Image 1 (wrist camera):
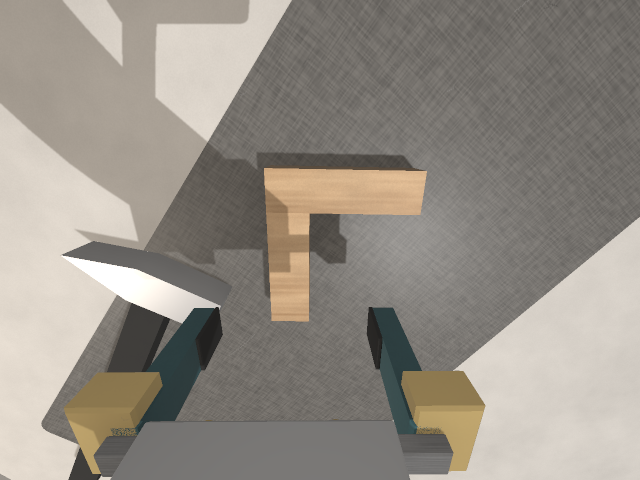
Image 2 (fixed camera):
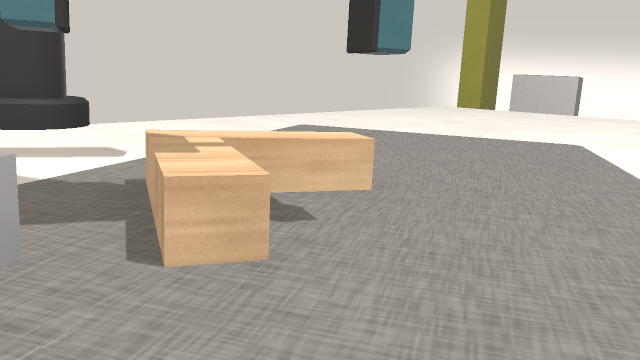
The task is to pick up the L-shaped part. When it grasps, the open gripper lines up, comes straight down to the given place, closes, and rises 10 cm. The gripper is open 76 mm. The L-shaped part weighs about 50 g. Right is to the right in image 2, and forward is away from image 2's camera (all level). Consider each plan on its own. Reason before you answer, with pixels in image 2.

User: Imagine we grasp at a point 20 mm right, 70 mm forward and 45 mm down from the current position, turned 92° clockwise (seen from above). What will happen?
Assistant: Open fingertips: (278, 155) and (336, 188)
Their height above the table: 7 mm
Way in: clear.
The fingers overlap it by 14 mm from their tips.
Width at the pads: 24 mm
Once gripped, the pads press on it head-on.
Weight: about 50 g
Center of mass: (237, 170), 38 mm horizontally from the middle of where it's gripped
The pads can hold that.
Answer: It's held firmly, and lifts cleanly.

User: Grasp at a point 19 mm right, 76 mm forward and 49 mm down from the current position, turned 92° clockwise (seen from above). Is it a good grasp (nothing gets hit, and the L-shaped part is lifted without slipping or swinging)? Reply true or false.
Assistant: Open fingertips: (278, 161) and (335, 196)
Their height above the table: 3 mm
Way in: clear.
The fingers overlap it by 18 mm from their tips.
Width at the pads: 24 mm
Once gripped, the pads press on it head-on.
Weight: about 50 g
Center of mass: (237, 170), 40 mm horizontally from the middle of where it's gripped
The pads can hold that.
Answer: true

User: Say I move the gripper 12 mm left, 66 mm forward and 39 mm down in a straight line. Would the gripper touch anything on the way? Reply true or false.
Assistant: Path of the gripper's tip: (227, 42) to (224, 153)
Height above the table: 52 mm to 13 mm
After 63 mm, a finger hits the L-shaped part at (315, 135).
Answer: true

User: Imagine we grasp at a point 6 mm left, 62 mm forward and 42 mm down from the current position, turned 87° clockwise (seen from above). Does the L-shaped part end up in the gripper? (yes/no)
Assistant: Open fingertips: (215, 148) and (268, 180)
Their height above the table: 10 mm
Way in: clear.
The fingers overlap it by 11 mm from their tips.
Width at the pads: 24 mm
Once gripped, the pads press on it head-on.
Weight: about 50 g
Center of mass: (237, 170), 23 mm horizontally from the middle of where it's gripped
The pads can hold that.
Answer: yes

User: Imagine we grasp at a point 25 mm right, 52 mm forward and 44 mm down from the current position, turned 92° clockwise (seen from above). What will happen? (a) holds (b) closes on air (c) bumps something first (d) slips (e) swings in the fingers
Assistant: Open fingertips: (287, 159) and (355, 197)
Their height above the table: 8 mm
Way in: clear.
The fingers overlap it by 13 mm from their tips.
Width at the pads: 26 mm
Once gripped, the pads press on it head-on.
Weight: about 50 g
Center of mass: (237, 170), 38 mm horizontally from the middle of where it's gripped
The pads can hold that.
Answer: a

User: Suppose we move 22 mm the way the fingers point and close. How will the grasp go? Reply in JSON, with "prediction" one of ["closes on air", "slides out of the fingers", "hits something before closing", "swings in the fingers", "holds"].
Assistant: Open fingertips: (71, 124) and (353, 128)
Their height above the table: 30 mm
Way in: clear.
Between the pads: nothing. They close 9 mm short of it.
Answer: {"prediction": "closes on air"}

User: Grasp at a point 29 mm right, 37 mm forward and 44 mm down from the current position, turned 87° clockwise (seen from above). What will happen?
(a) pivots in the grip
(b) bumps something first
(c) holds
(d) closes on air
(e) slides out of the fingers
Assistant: Open fingertips: (287, 164) and (381, 209)
Their height above the table: 8 mm
Way in: a finger hits the L-shaped part at (268, 134).
Answer: b
